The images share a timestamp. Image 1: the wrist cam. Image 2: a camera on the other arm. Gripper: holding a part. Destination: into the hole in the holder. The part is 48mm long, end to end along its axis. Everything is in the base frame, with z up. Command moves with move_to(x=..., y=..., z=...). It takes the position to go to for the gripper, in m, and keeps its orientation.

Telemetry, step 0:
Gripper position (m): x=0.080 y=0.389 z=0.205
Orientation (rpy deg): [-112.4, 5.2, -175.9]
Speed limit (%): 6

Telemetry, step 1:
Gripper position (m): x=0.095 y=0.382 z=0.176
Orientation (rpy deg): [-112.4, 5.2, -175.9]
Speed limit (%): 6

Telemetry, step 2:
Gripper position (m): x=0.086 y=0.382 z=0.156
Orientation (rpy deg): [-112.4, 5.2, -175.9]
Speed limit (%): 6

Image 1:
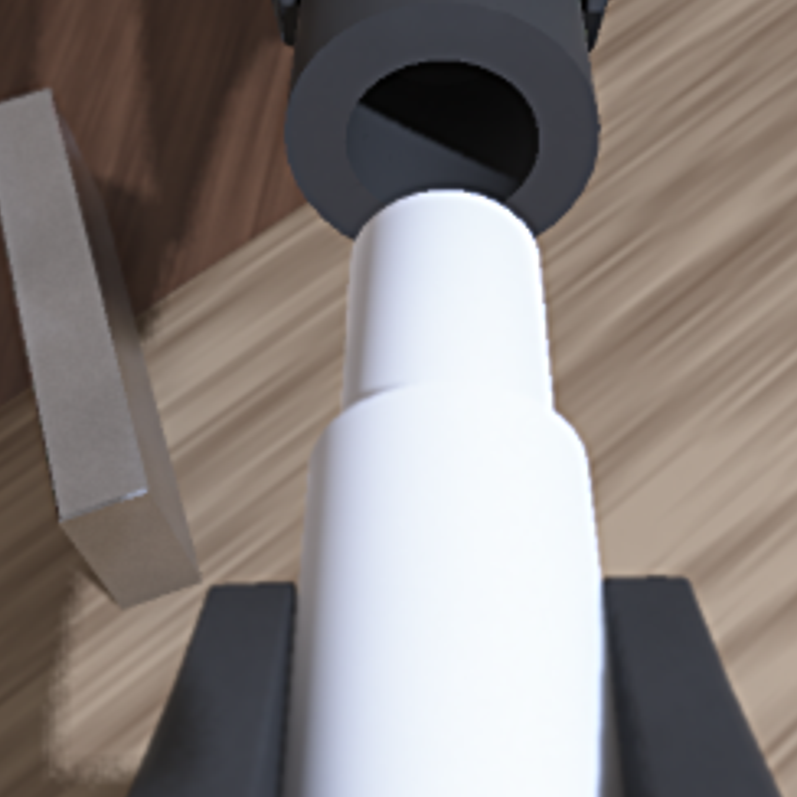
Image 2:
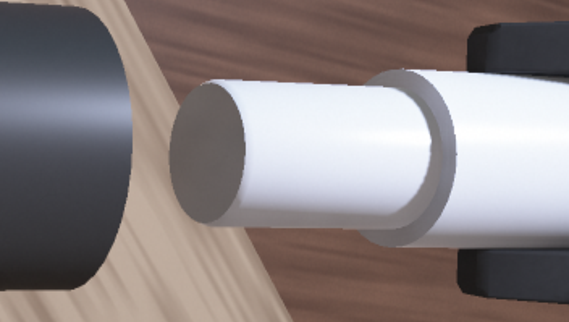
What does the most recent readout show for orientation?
[-112.4, 5.2, -175.9]
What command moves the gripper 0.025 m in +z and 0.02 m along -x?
move_to(x=0.066, y=0.382, z=0.181)
